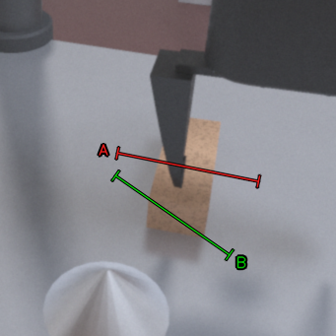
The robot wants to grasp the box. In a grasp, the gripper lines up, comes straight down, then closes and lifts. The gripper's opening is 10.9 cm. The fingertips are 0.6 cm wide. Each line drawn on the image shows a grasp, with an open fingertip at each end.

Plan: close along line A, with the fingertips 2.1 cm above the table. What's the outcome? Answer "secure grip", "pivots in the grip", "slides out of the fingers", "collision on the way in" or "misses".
secure grip
